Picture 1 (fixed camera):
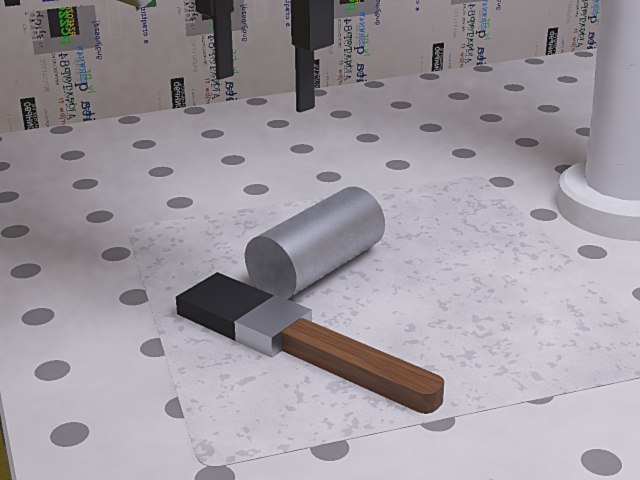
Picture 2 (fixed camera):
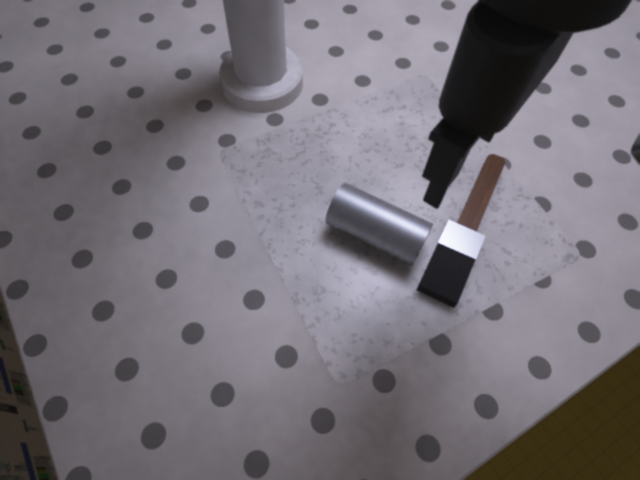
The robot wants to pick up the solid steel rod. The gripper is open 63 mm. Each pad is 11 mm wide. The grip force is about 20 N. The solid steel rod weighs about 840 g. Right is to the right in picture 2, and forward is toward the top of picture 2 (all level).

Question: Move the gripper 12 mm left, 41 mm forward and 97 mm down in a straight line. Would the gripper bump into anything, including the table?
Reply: Yes
